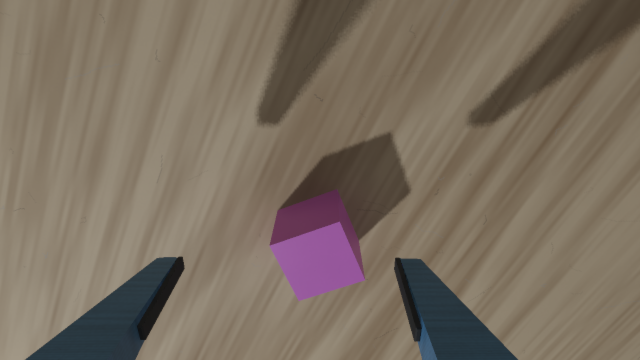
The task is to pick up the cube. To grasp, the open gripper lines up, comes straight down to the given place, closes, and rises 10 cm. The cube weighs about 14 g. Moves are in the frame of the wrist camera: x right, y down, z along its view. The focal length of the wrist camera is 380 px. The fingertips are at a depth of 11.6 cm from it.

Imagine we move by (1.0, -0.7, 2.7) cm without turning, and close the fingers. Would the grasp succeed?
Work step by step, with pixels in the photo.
Open fingertips: (235, 226) and (406, 227)
Their height above the table: 1.0 cm
Way in: clear.
The fingers overlap it by 1.6 cm from their tips.
Width at the pads: 2.7 cm
Once gripped, the pads press on it about 20° from head-on.
Weight: about 14 g
Center of mass: (318, 243), 0.5 cm horizontally from the middle of where it's gripped
The pads can hold that.
Answer: Yes

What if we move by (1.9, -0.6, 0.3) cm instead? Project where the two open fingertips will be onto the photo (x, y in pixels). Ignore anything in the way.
(250, 241) and (454, 242)

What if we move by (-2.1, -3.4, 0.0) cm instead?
(114, 149) and (324, 150)
